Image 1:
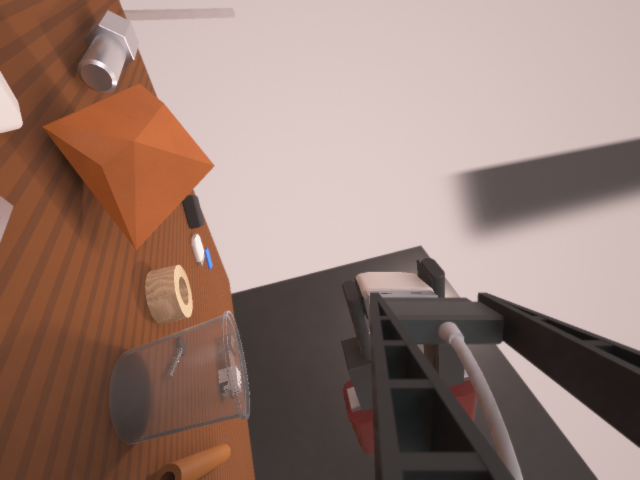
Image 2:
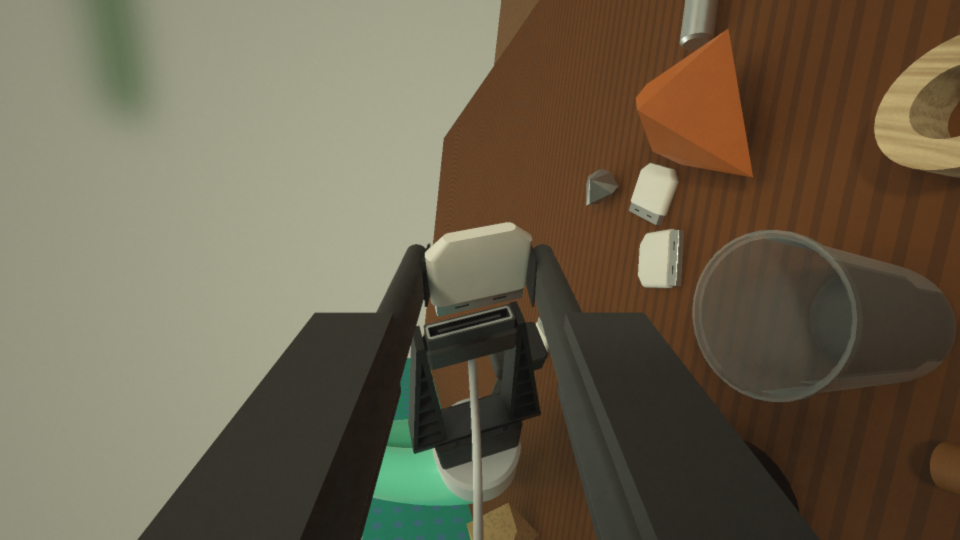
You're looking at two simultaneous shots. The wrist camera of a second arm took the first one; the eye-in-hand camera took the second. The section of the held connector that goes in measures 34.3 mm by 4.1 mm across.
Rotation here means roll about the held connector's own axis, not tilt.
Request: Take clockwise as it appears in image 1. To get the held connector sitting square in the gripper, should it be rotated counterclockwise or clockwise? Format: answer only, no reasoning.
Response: counterclockwise
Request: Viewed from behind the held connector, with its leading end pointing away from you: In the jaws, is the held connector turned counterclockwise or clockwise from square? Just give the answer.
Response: counterclockwise
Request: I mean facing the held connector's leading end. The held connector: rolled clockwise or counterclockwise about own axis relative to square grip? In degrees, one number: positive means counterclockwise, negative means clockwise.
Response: -17
